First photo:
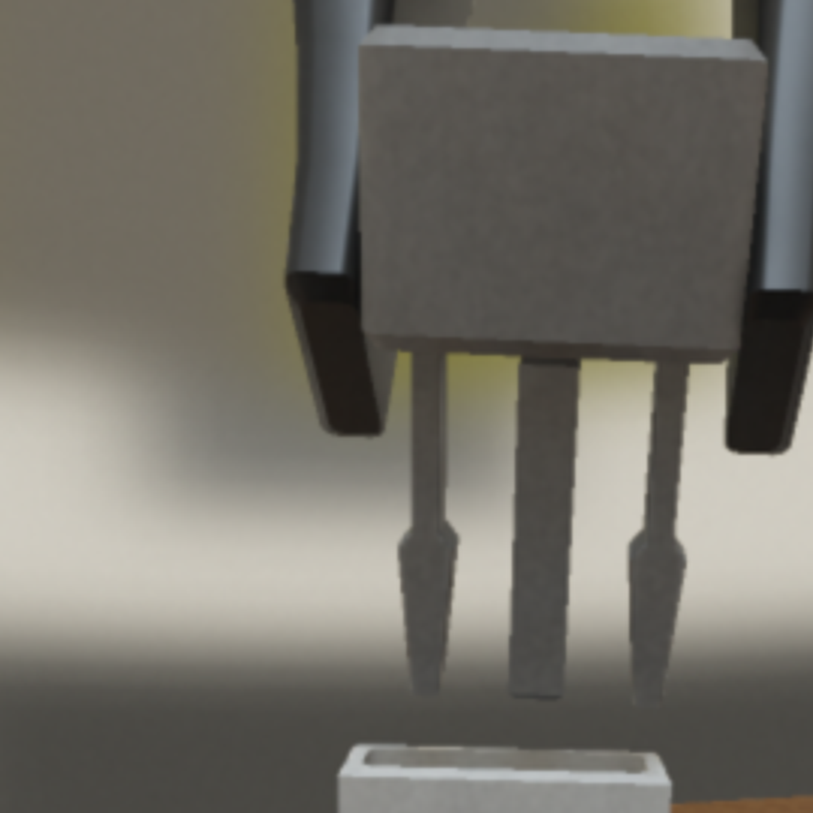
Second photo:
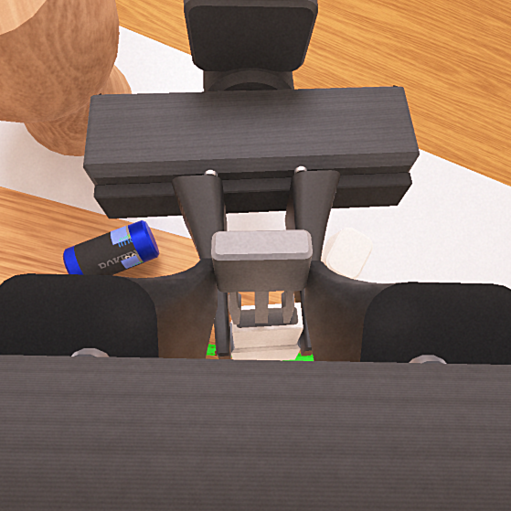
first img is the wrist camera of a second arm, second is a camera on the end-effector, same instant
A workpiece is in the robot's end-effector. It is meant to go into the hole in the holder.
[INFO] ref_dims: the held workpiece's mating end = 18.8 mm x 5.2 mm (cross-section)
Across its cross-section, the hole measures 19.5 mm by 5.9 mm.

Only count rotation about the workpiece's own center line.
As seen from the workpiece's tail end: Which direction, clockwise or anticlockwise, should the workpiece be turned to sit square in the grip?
clockwise
